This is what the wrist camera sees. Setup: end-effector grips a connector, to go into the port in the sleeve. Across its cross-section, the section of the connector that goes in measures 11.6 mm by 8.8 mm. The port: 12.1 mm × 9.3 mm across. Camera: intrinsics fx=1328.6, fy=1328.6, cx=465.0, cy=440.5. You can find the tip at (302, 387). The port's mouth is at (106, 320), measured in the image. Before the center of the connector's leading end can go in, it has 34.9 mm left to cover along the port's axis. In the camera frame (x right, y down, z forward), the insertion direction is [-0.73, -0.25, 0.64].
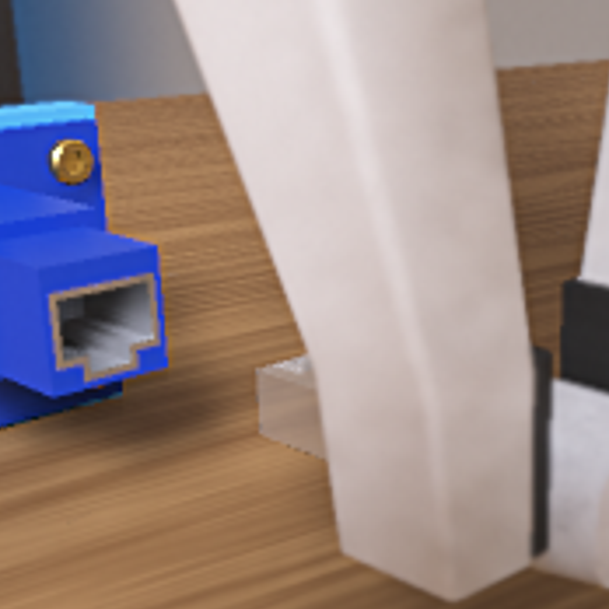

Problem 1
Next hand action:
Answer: It's lined up and straight, so push it straight in.
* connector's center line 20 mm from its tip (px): (448, 437)
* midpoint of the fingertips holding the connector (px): (553, 501)
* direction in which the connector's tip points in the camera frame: [-0.73, -0.25, 0.64]
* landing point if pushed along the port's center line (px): (107, 320)
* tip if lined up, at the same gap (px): (302, 387)
